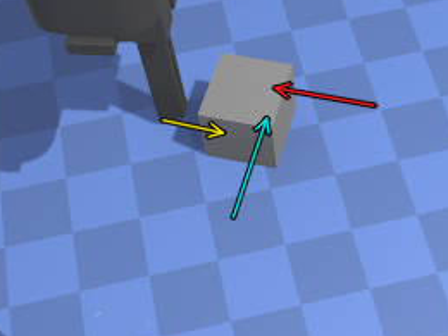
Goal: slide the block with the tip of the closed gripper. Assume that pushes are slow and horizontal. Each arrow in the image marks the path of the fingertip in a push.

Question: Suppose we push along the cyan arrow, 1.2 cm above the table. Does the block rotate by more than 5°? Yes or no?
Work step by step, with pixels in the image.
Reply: The push goes from [233, 217] to [266, 118].
In the image, it goes mostly up.
The center of mass is at [249, 110].
The push's line passes right of the center of mass.
Pushing up, right of the center of mass, turns it counterclockwise.
Answer: Yes
